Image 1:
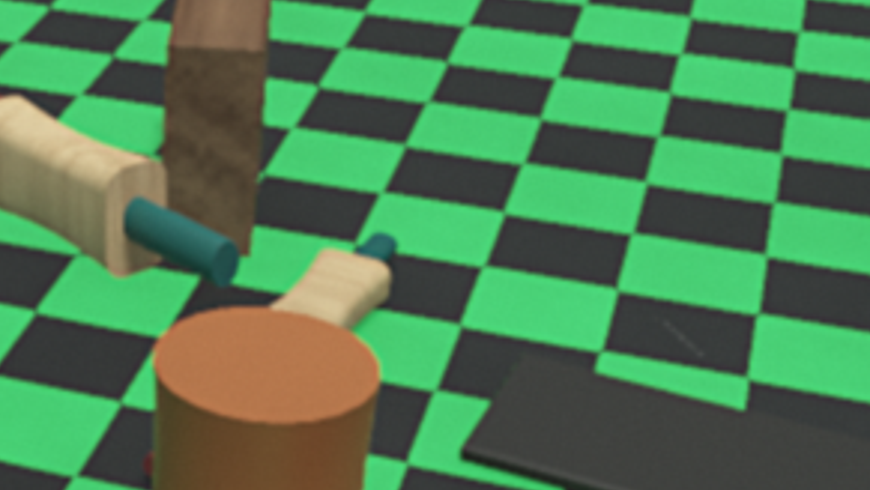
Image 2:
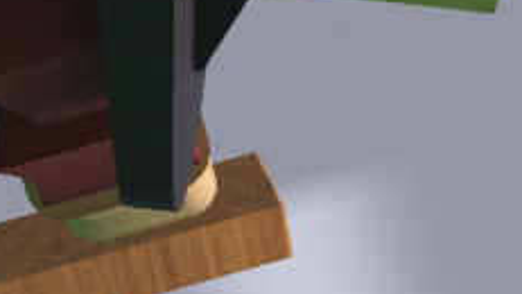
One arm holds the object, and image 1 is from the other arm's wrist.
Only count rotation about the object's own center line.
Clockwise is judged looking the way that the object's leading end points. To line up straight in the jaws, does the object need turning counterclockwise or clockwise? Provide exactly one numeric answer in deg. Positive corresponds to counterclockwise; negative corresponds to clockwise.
-22
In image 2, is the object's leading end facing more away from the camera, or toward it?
away
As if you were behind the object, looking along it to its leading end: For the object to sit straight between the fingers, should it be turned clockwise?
yes
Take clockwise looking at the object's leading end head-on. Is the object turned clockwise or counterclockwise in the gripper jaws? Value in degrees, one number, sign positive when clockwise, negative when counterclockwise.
+22
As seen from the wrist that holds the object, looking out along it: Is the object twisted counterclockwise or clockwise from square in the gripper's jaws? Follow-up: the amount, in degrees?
counterclockwise, 22 deg
